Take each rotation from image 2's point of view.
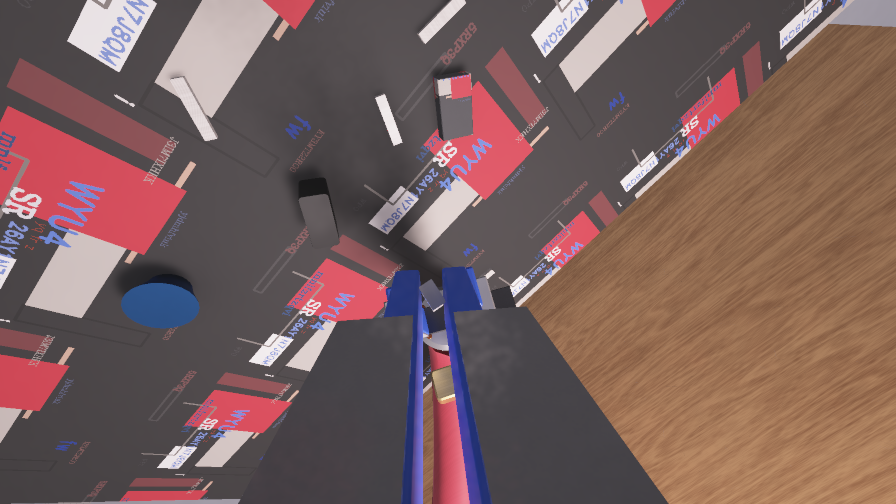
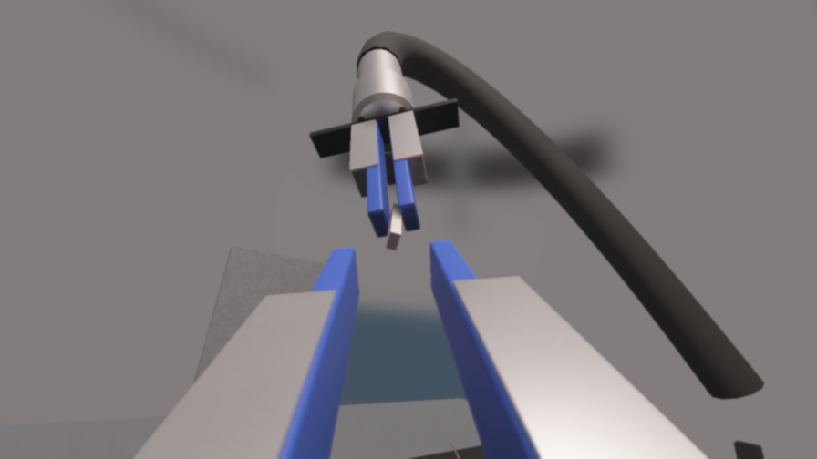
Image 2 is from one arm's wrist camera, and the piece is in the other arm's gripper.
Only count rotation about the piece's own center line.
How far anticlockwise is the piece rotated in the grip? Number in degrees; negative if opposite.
-29.2

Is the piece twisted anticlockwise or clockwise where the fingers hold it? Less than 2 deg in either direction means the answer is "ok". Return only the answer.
Clockwise

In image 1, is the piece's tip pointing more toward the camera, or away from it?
Away
